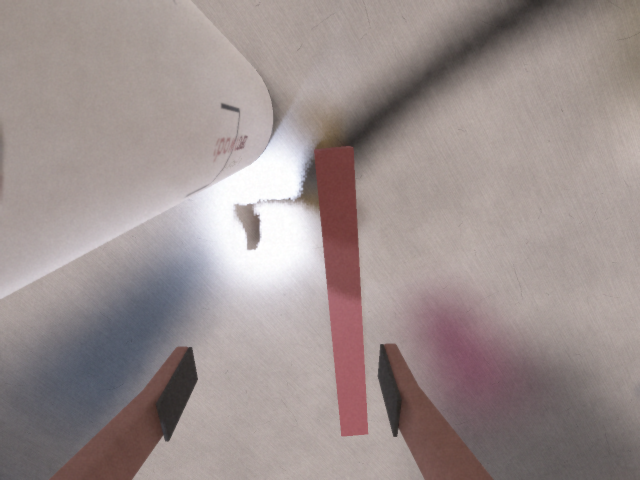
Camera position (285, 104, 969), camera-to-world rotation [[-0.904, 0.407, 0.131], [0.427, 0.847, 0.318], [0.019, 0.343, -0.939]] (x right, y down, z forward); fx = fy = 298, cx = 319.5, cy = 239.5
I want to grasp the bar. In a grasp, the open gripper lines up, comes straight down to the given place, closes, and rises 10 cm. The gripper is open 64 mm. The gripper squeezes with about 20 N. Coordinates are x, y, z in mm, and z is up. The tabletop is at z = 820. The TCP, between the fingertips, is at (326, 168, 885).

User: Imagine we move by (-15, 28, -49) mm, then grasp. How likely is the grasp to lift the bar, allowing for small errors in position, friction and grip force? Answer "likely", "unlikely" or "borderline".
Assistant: borderline

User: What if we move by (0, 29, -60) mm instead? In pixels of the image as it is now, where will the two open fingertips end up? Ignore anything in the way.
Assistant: (263, 323) and (376, 321)

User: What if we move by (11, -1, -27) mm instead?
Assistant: (195, 324) and (341, 322)
